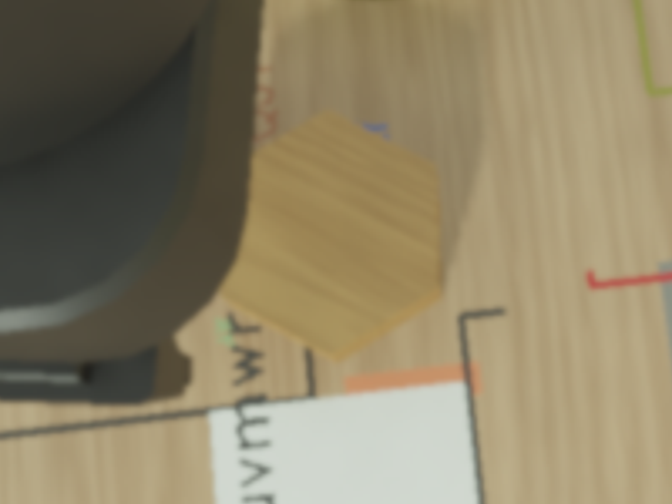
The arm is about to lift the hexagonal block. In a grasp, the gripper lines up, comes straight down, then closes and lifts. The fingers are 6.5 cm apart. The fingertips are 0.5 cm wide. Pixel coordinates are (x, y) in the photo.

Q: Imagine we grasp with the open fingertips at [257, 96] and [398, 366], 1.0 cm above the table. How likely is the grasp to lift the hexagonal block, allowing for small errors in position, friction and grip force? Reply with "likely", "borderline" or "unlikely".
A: likely
